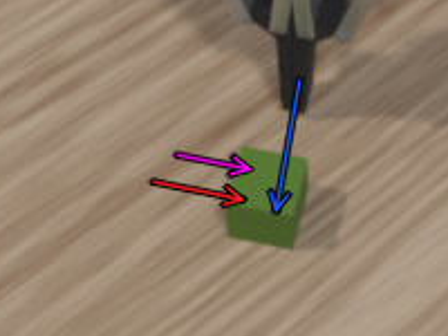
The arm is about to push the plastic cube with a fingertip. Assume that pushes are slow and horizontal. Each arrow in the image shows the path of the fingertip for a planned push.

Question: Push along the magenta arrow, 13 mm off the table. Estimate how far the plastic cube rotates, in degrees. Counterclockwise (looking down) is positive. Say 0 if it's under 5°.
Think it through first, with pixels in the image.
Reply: The push goes from [176, 155] to [249, 169].
In the image, it goes mostly right.
The center of mass is at [267, 198].
The push's line passes above the center of mass.
Pushing right, above the center of mass, turns it clockwise.
Answer: -9
